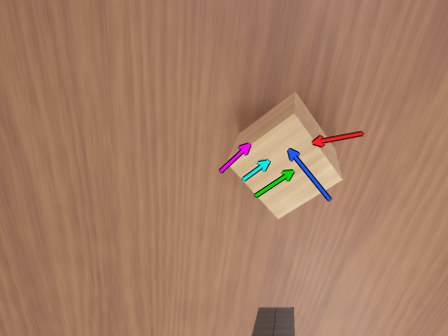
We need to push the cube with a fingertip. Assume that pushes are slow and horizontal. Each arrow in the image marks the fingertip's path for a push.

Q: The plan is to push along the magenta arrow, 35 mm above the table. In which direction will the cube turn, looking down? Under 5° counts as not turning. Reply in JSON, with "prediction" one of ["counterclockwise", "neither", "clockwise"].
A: {"prediction": "clockwise"}
